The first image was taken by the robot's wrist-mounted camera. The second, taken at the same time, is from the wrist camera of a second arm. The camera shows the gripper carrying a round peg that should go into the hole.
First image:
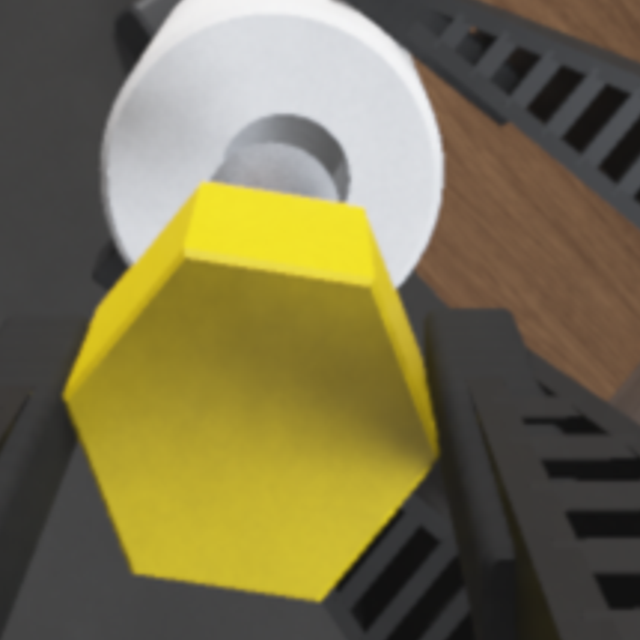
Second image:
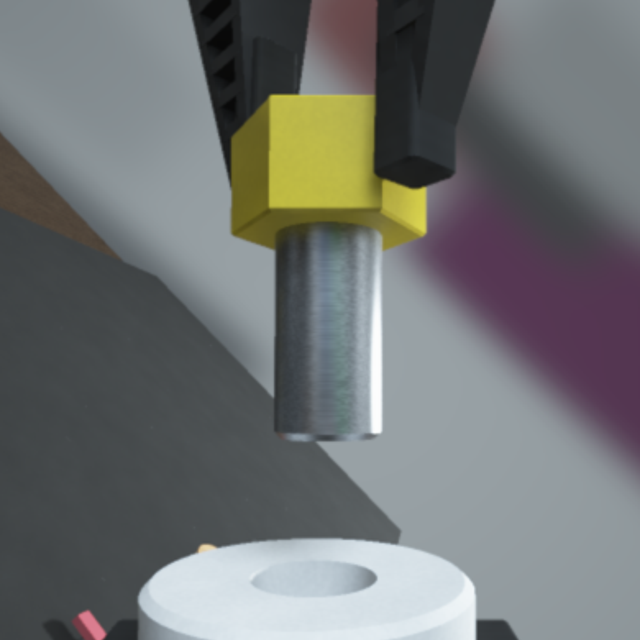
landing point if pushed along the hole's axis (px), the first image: (276, 155)
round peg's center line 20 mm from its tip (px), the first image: (265, 276)
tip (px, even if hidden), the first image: (270, 207)
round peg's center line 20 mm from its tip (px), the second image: (328, 310)

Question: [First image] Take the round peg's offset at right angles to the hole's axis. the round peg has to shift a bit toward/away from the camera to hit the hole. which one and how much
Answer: away, 3 mm
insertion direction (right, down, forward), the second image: [0.00, 1.00, -0.06]
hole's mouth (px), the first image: (284, 179)
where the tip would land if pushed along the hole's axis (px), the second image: (327, 571)
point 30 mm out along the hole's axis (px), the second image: (314, 375)
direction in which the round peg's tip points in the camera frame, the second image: [0.00, 1.00, -0.06]
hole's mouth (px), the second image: (313, 577)
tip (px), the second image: (327, 438)
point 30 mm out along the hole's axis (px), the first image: (278, 267)

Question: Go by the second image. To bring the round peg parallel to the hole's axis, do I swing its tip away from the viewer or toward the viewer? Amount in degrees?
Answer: 0 degrees
